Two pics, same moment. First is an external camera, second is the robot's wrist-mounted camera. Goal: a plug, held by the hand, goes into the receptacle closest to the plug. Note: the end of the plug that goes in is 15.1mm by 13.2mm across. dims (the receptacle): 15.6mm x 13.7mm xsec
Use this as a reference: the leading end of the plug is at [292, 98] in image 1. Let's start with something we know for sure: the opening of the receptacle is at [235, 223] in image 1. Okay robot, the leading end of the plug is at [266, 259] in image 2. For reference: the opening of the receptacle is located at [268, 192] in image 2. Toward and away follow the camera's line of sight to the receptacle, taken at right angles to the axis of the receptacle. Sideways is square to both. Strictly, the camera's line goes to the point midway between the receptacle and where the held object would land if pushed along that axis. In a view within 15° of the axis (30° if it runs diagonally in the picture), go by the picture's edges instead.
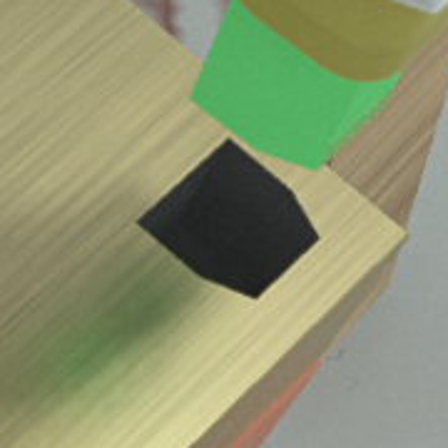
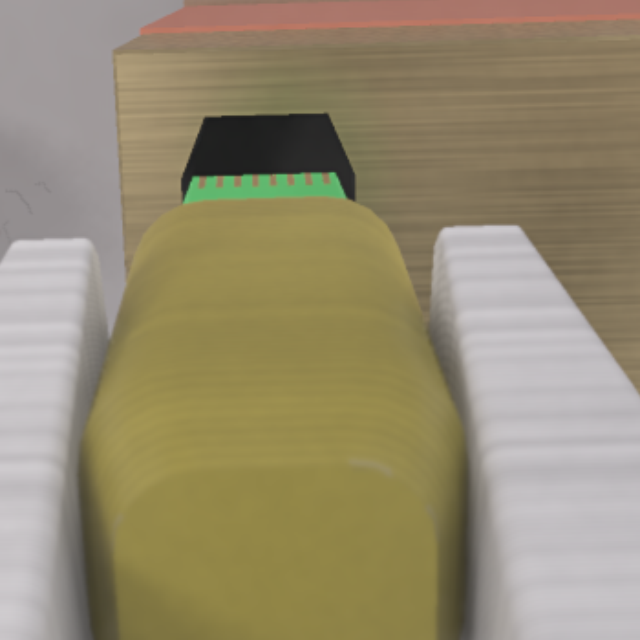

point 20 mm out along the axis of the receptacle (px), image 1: [308, 110]
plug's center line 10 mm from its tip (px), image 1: [323, 33]
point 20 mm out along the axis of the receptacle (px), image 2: [261, 236]
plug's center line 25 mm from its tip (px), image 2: [270, 376]
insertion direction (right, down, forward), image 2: [0.04, -0.29, 0.96]
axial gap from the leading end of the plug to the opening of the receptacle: 20 mm
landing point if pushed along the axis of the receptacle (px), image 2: [273, 211]
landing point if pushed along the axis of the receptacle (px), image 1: [219, 214]

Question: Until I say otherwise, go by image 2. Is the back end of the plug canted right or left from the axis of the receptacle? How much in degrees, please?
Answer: 2° right

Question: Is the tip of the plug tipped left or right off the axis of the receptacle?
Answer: left

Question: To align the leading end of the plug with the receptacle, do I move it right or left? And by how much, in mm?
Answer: 0 mm

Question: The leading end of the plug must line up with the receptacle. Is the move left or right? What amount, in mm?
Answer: 0 mm

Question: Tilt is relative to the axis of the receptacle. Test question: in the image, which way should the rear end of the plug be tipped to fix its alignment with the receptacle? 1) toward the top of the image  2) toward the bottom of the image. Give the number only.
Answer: 1

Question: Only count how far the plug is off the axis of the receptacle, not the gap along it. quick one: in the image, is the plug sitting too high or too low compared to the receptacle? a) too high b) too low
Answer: b

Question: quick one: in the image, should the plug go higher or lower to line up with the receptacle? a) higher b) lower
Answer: a
